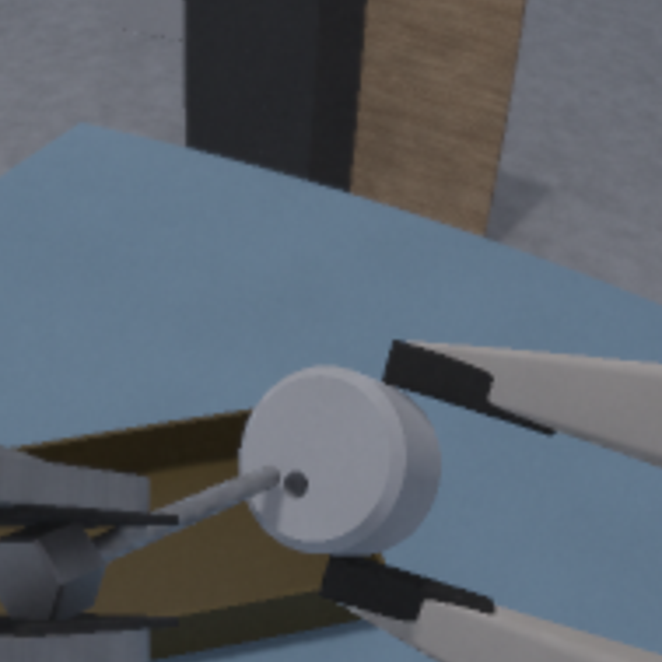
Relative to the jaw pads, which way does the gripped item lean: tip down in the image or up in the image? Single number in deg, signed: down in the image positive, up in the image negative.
-16
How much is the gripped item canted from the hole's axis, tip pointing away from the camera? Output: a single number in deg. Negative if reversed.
4
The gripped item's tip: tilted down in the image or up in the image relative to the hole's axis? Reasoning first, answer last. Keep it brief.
Tip at (272, 475)
50 mm back along its center line: (100, 549)
If it were straight, that would be at (87, 448)
The difference has a component of 98.0 px down in the image
At about 7.26 px/mm, that's 98.0 / 7.26 = 13.5 mm
Its tail end leans asin(13.5 / 50) = 16° that way, so its tip points up in the image
So: Up
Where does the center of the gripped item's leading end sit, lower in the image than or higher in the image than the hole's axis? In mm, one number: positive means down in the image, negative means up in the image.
-1.1
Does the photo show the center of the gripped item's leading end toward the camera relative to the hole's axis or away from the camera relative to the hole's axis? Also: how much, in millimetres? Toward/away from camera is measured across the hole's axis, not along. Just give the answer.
Away, 3.9 mm
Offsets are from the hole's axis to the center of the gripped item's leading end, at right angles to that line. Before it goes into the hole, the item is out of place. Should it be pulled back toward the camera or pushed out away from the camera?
Pulled back
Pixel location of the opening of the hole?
(295, 485)
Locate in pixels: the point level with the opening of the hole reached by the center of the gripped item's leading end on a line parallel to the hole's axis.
(277, 476)
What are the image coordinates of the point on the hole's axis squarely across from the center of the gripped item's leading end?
(290, 484)
